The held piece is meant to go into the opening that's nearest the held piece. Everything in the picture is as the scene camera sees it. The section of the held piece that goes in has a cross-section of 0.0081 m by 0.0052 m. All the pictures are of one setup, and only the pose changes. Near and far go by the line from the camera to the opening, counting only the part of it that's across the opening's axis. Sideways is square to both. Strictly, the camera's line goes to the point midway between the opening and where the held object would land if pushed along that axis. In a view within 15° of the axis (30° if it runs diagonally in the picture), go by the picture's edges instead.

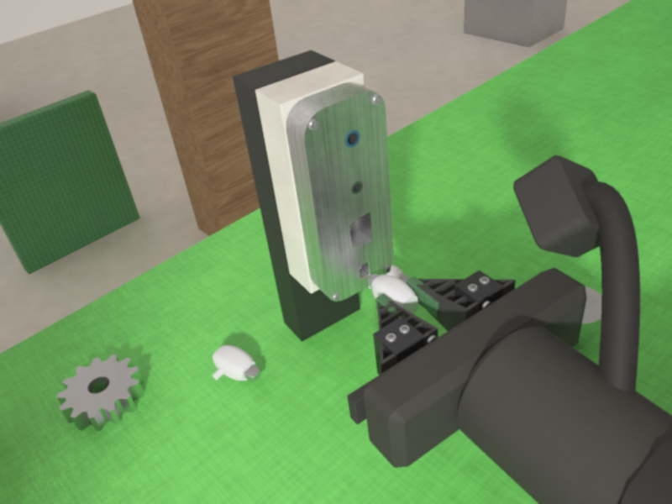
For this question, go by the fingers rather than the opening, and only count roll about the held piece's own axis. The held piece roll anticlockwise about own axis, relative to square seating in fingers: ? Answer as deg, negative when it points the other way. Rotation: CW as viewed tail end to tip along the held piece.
0
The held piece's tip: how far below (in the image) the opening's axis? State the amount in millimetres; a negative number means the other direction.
1.6
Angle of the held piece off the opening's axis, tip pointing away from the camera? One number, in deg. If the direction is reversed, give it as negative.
2
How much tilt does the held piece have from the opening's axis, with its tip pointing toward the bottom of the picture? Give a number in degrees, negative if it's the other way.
4
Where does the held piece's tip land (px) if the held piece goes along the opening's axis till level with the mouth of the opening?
(366, 276)

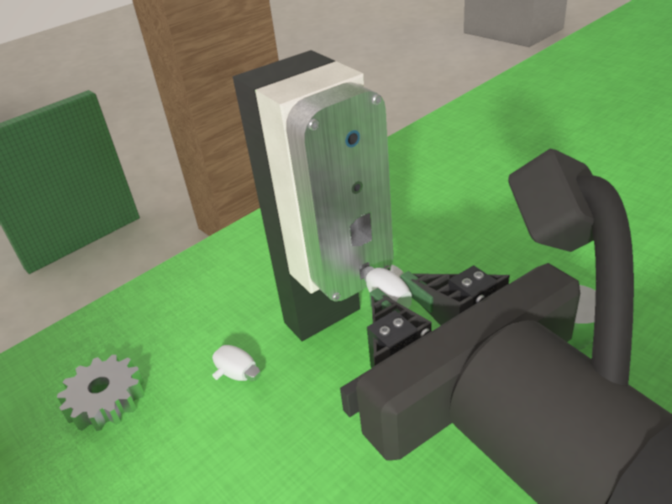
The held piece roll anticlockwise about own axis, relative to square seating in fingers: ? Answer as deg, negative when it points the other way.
0
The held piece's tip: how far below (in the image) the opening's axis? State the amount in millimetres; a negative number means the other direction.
0.0
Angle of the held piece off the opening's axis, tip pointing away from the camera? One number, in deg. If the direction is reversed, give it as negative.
0
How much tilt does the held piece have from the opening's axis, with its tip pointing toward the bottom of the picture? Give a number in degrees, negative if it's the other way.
0
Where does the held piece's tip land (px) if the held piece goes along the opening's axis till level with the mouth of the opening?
(364, 270)

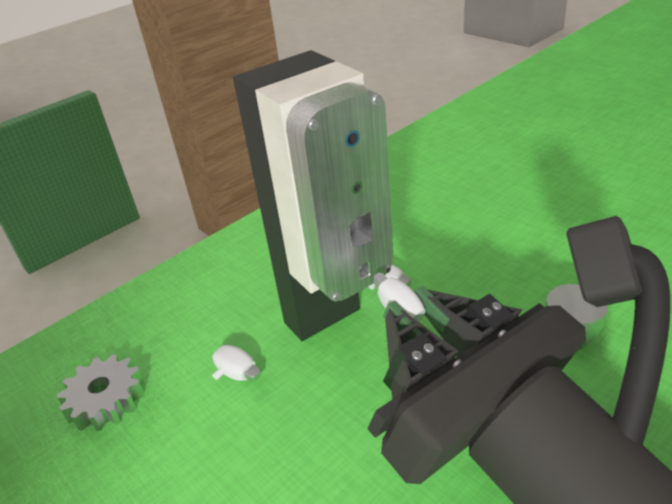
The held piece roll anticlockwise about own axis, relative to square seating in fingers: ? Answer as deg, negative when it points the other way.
13
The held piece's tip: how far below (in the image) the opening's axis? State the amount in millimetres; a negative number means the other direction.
-1.3
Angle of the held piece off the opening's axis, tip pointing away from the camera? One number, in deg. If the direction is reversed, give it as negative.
-15
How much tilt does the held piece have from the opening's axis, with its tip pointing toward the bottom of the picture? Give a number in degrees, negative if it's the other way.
-6
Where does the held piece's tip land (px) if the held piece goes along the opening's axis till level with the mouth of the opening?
(366, 269)

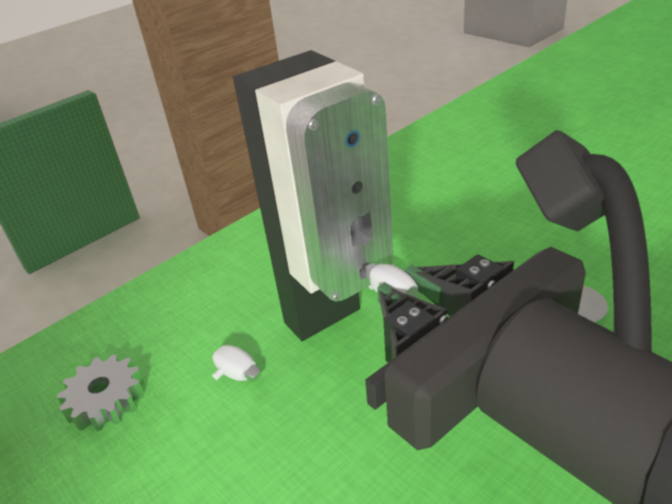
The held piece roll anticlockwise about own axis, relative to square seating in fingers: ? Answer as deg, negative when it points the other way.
0
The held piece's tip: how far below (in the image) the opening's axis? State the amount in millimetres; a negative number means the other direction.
-1.7
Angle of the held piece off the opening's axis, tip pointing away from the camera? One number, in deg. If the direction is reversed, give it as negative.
-3
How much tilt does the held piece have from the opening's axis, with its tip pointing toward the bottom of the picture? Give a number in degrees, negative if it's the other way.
6
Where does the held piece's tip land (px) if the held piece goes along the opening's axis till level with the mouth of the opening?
(366, 267)

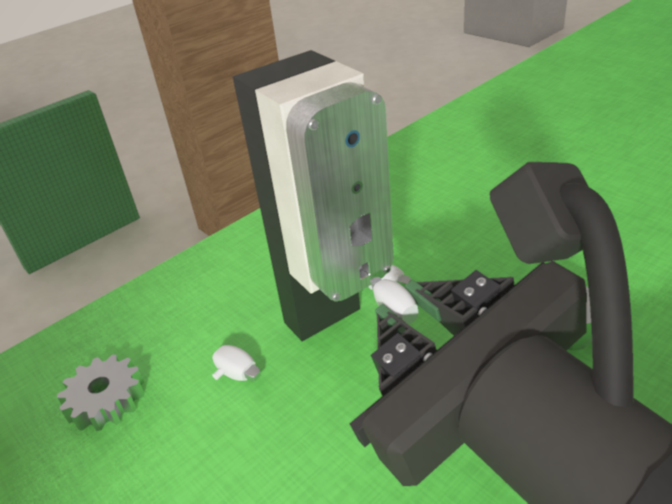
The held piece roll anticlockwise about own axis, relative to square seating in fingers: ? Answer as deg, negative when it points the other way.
-8
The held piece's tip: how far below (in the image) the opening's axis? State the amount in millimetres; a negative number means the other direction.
1.7
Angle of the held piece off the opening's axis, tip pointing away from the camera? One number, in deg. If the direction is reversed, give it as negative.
2
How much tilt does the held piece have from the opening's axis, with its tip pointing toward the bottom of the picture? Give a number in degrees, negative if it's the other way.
-2
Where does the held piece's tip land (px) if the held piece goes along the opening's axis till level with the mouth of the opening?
(365, 275)
